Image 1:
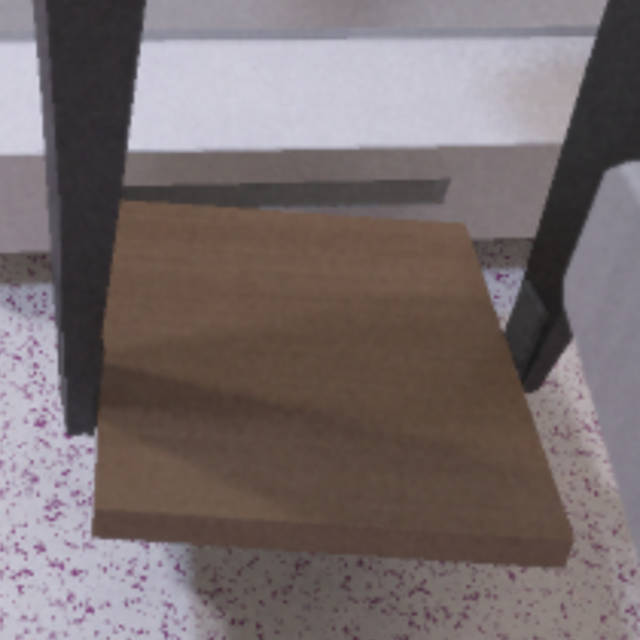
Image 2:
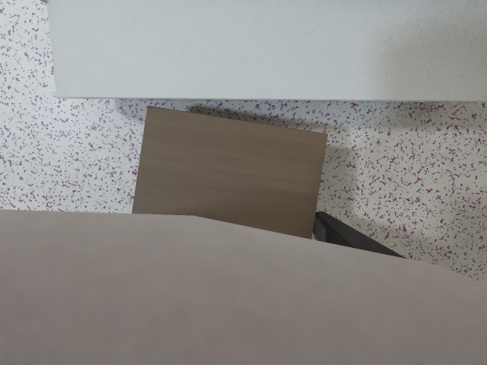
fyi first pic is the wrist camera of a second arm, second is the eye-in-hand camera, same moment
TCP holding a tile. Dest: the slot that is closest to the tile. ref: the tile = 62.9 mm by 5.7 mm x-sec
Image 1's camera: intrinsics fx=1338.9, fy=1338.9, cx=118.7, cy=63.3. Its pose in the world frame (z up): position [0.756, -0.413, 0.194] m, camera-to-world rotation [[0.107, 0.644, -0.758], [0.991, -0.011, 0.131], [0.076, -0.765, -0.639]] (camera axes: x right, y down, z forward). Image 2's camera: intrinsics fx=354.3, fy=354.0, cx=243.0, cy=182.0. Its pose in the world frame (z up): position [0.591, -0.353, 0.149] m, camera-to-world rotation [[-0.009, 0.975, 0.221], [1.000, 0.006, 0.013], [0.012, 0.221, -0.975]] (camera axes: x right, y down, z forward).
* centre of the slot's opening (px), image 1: (277, 195)
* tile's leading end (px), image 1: (286, 224)
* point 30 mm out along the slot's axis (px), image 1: (313, 326)
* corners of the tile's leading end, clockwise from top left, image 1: (110, 198), (465, 222), (459, 249), (108, 225)
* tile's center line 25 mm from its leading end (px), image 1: (299, 314)
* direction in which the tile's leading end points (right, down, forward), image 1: [0.03, -0.48, 0.88]
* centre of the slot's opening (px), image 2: (238, 99)
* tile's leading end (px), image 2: (238, 120)
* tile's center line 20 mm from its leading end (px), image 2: (229, 177)
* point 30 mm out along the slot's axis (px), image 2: (238, 183)
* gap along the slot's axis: 7 mm
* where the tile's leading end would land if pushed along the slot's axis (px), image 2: (238, 99)
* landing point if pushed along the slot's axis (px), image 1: (278, 194)

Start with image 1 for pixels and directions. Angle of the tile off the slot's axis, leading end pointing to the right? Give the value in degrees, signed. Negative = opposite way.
4

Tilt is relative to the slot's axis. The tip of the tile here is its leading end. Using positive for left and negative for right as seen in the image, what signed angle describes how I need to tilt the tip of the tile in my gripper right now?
4°

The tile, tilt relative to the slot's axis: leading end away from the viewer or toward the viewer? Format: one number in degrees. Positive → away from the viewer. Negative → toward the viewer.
13

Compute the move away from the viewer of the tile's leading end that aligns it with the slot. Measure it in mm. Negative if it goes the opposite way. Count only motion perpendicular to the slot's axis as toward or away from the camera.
0
